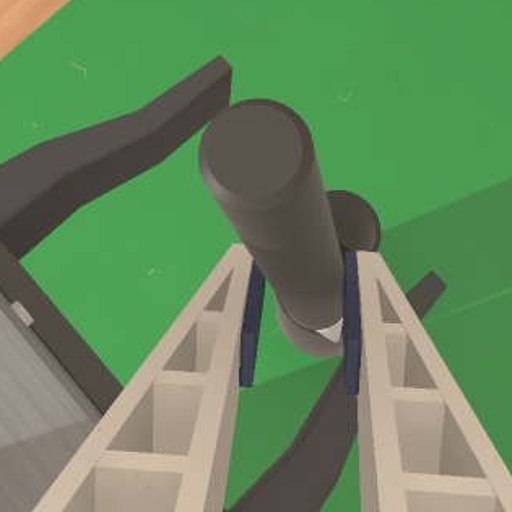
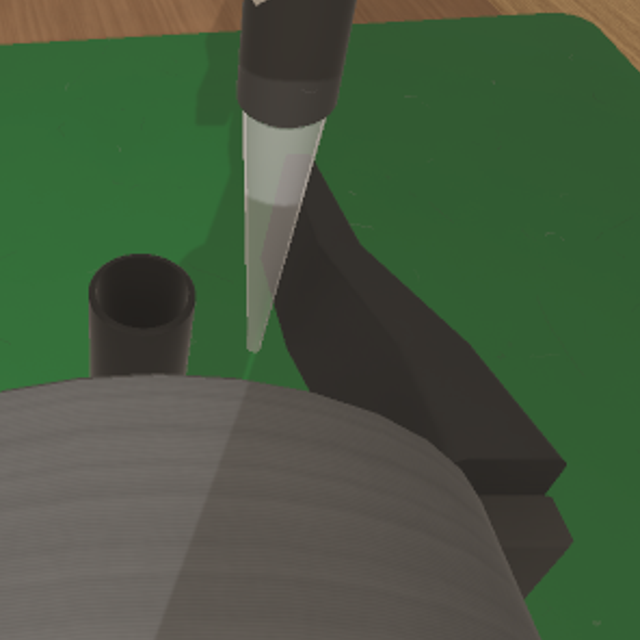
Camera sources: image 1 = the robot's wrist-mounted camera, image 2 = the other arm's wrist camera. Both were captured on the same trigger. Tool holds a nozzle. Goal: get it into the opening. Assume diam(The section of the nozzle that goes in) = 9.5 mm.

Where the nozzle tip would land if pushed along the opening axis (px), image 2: (248, 369)
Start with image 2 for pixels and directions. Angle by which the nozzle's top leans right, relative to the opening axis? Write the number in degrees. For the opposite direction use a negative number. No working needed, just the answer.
-3
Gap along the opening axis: 6.2 mm
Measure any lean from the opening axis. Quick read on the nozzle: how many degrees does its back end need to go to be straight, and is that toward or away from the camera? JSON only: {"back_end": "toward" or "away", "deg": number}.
{"back_end": "away", "deg": 4}
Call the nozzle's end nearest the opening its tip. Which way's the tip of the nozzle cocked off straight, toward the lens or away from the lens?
Away
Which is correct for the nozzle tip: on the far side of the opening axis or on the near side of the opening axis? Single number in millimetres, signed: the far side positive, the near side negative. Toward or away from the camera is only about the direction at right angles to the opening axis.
-13.7
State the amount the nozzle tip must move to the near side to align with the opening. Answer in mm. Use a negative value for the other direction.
-13.7
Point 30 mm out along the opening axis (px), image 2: (148, 165)
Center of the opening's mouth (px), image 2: (141, 291)
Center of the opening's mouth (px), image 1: (338, 231)
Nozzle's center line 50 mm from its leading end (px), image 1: (317, 297)
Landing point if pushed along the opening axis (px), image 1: (334, 341)
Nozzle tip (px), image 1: (335, 337)
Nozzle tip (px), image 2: (253, 347)
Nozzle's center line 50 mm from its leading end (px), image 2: (284, 108)
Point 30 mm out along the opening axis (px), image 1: (344, 197)
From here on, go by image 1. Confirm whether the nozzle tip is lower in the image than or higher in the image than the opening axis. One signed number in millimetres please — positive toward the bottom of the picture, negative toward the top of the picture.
24.0
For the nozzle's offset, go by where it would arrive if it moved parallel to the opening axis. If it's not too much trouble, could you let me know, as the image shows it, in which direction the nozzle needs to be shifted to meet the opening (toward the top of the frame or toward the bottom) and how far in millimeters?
Toward the top of the frame, 24.0 mm
